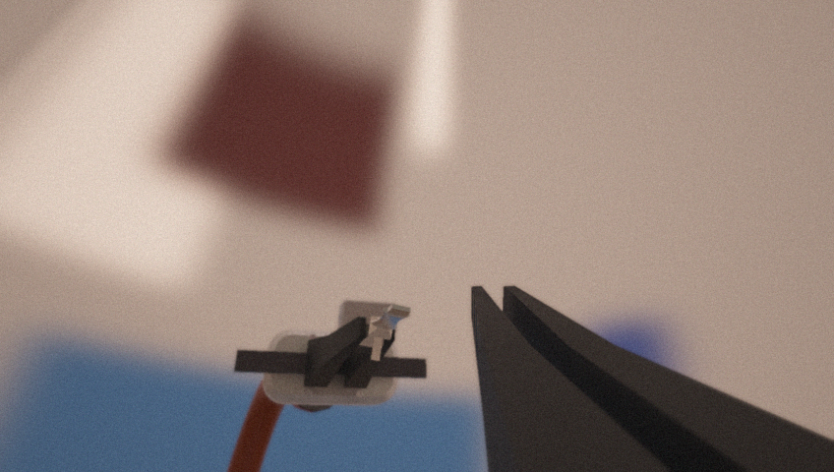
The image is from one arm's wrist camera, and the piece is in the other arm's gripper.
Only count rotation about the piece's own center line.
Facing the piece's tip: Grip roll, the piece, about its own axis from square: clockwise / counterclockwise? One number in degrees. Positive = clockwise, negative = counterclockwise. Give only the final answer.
7.9
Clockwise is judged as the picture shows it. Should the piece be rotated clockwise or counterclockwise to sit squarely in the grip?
Counterclockwise
